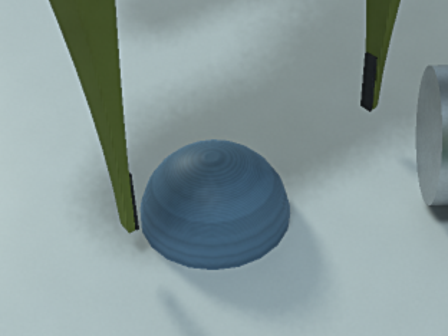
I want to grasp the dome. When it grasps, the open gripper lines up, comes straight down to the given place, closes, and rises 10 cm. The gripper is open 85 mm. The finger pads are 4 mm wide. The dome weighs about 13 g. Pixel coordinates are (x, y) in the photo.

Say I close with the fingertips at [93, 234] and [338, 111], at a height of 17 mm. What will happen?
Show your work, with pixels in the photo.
Way in: clear.
The fingers overlap it by 5 mm from their tips.
They meet a corner or a slope.
That's too steep for friction to hold.
Answer: It slips out of the fingers as they lift.
